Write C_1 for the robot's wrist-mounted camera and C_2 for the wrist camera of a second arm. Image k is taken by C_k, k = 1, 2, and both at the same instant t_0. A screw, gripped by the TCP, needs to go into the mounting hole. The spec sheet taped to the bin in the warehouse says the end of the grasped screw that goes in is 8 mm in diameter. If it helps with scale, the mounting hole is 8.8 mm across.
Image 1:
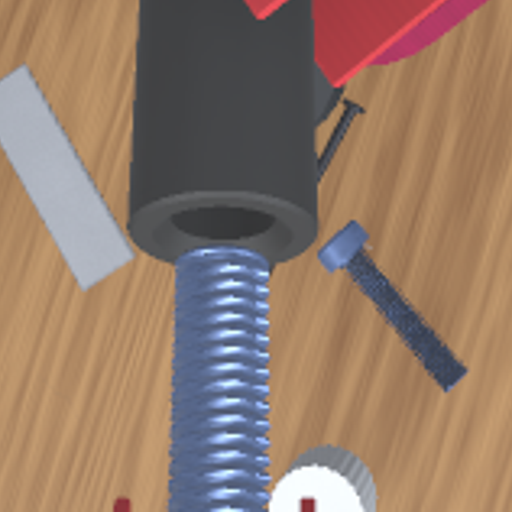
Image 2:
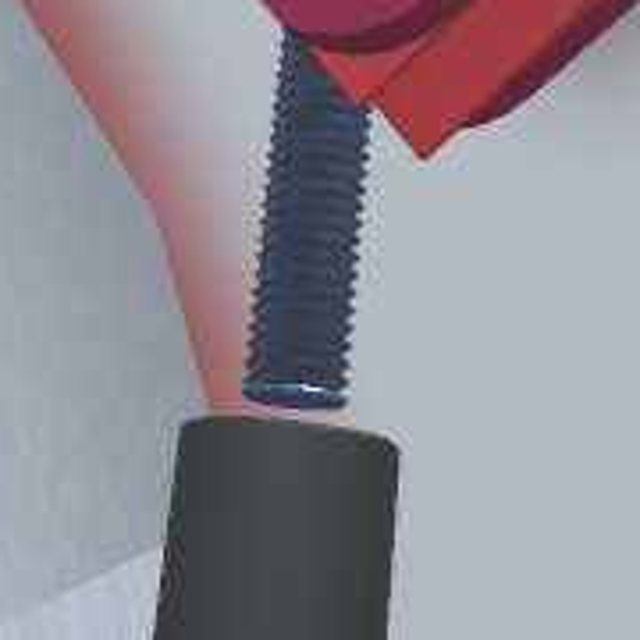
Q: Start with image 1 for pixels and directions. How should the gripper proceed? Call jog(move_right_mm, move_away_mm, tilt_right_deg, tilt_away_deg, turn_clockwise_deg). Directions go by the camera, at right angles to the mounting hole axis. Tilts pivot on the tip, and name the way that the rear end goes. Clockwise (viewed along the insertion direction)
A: jog(0.0, 0.0, 0, 0, 0)
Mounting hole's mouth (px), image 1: [222, 235]
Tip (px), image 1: [222, 262]
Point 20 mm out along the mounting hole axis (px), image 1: [218, 495]
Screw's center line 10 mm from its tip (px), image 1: [220, 388]
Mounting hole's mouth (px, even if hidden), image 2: [290, 434]
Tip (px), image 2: [293, 402]
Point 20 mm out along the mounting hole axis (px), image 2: [318, 159]
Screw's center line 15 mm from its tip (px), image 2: [314, 195]
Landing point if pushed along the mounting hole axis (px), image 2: [290, 434]
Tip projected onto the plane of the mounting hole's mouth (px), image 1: [222, 235]
